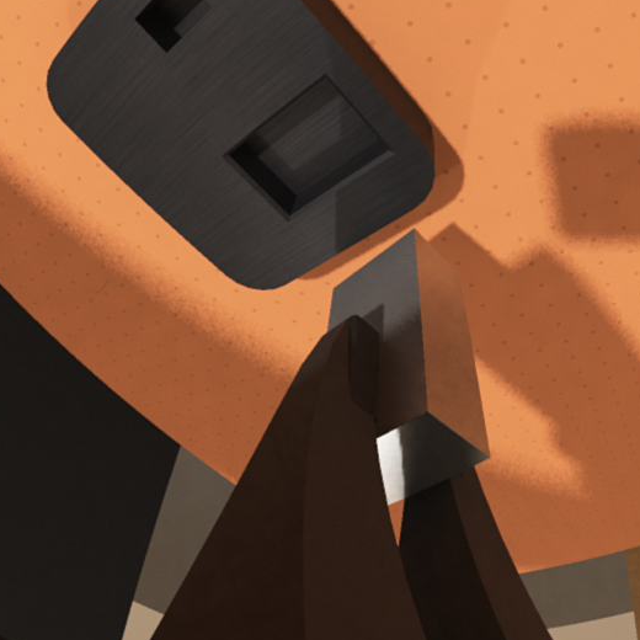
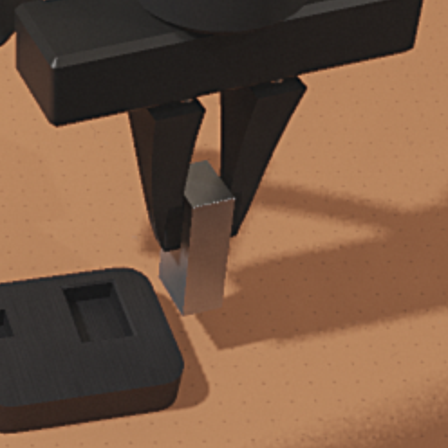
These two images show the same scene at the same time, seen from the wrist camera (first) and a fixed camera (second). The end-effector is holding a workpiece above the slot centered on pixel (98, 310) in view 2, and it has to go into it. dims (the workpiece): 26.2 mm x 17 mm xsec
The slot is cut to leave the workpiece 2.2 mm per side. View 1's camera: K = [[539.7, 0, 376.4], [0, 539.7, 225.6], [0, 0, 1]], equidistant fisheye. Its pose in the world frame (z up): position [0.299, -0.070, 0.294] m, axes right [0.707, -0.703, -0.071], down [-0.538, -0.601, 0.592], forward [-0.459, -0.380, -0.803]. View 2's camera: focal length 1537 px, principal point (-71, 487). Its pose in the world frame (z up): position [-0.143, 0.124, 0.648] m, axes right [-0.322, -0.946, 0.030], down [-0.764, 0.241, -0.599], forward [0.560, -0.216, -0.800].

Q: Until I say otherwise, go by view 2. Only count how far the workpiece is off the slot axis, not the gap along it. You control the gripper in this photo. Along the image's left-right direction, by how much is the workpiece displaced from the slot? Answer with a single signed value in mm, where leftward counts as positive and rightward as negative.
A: -35.0 mm
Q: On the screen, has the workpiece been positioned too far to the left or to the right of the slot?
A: It has been positioned too far to the right.
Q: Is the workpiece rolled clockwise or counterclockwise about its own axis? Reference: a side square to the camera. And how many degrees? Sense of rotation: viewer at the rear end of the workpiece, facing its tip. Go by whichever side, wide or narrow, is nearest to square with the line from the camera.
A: Counterclockwise, 26 degrees
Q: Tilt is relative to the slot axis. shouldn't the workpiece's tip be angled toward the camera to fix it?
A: no
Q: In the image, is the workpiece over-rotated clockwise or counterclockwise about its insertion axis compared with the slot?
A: counterclockwise
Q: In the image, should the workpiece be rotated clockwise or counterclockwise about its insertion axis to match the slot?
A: clockwise
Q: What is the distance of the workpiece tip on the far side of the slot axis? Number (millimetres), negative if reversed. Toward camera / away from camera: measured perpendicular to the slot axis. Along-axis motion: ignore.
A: 13.5
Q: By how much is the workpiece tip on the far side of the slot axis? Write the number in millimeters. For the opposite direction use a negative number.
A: 13.5
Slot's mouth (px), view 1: (305, 154)
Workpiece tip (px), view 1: (395, 280)
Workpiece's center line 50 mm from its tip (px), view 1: (397, 446)
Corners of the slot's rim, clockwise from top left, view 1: (227, 157), (325, 79), (388, 152), (289, 218)
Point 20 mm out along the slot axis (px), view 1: (286, 204)
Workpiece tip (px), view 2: (189, 292)
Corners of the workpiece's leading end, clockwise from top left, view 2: (158, 277), (196, 268), (222, 307), (182, 316)
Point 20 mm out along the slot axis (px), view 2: (104, 275)
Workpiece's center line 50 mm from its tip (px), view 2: (199, 193)
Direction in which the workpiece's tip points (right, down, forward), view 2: [0.05, 0.67, 0.74]
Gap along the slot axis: 6.0 mm
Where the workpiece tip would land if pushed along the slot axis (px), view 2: (187, 302)
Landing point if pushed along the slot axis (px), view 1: (396, 264)
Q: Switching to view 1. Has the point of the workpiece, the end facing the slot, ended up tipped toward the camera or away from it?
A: Away from it
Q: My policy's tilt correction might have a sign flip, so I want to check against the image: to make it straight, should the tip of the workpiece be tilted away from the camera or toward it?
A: The tip should be tilted toward the camera.
